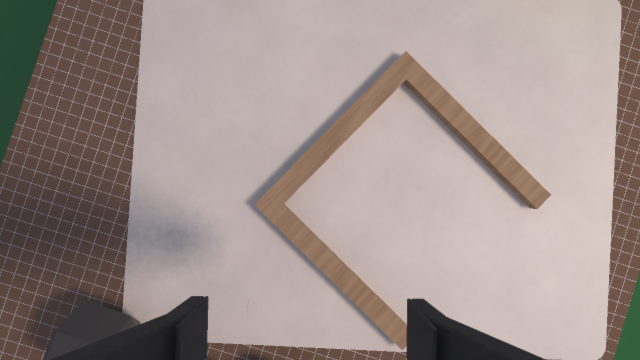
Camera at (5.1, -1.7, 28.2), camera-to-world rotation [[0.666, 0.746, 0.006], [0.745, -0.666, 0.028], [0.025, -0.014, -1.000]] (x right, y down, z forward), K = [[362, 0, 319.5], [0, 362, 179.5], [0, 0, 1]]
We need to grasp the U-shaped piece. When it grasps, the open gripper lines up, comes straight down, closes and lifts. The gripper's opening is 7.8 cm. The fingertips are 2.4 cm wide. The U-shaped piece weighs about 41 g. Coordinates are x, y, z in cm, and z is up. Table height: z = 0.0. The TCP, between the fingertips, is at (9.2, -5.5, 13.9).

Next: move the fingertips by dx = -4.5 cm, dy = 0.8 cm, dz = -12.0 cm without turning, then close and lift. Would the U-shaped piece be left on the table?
Yes.

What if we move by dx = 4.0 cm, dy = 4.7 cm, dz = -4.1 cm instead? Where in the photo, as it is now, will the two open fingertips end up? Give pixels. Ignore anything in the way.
(353, 291) and (504, 292)

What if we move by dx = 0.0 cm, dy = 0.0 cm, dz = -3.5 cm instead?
(228, 298) and (387, 300)
